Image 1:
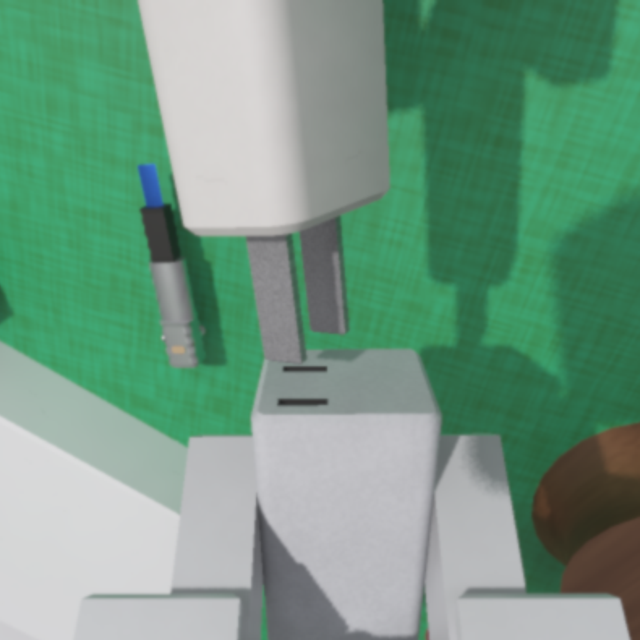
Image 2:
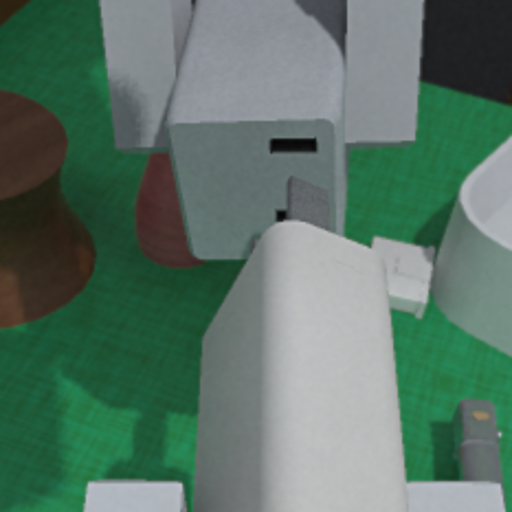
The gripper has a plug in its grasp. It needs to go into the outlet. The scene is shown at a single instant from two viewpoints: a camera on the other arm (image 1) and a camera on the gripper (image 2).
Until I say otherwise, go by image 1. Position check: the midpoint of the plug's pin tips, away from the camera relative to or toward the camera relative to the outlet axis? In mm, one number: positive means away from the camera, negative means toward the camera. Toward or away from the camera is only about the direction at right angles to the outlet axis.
2
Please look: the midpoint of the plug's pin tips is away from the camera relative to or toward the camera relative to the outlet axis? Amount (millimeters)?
away, 2 mm
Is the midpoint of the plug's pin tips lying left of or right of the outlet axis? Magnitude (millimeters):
right, 1 mm
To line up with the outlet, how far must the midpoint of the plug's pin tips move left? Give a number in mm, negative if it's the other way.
1
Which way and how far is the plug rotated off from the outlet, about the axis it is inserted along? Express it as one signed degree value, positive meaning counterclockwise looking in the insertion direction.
-30°
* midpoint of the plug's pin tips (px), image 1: (309, 346)
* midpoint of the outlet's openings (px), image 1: (304, 384)
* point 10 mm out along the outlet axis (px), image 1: (302, 319)
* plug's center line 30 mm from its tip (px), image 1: (282, 115)
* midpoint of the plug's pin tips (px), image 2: (288, 216)
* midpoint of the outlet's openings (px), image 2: (295, 182)
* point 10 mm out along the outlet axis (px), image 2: (290, 225)
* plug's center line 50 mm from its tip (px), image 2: (291, 483)
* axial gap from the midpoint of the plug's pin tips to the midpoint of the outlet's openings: 5 mm
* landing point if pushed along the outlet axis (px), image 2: (291, 194)
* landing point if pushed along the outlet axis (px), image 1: (309, 378)
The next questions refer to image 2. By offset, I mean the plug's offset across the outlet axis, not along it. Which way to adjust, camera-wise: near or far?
Near.
